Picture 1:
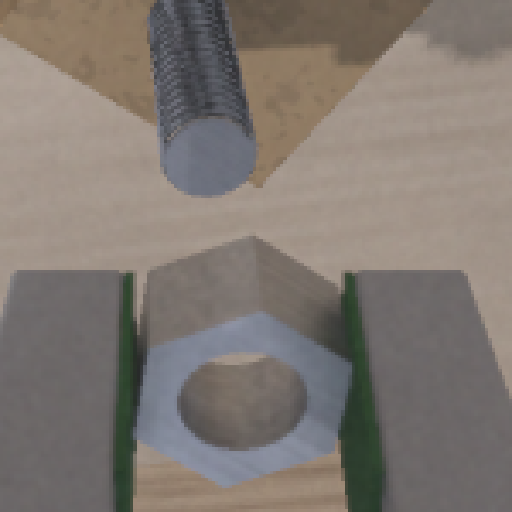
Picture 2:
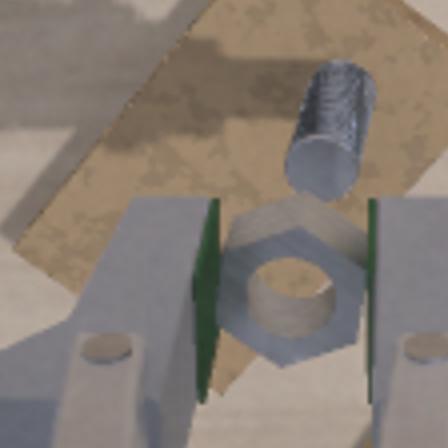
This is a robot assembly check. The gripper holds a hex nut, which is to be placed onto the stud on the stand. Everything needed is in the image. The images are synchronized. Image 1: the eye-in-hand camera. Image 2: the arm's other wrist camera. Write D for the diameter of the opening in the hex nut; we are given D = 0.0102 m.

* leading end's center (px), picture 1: (235, 318)
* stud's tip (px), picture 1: (209, 160)
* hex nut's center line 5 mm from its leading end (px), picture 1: (239, 366)
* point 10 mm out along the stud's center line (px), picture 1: (220, 230)
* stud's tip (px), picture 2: (320, 170)
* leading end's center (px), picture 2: (297, 259)
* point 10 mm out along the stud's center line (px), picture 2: (310, 207)
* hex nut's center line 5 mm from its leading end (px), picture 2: (293, 282)
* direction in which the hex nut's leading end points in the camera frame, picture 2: [0.03, -0.33, 0.94]
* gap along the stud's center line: 21.4 mm
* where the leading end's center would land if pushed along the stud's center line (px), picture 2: (320, 174)
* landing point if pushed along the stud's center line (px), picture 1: (210, 154)
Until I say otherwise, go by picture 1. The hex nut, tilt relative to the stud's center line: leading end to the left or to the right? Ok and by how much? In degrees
right, 3°
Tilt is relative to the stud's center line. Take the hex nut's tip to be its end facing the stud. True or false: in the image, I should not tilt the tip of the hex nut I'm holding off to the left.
False
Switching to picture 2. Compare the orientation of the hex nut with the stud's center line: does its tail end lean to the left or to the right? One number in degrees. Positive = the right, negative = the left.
3
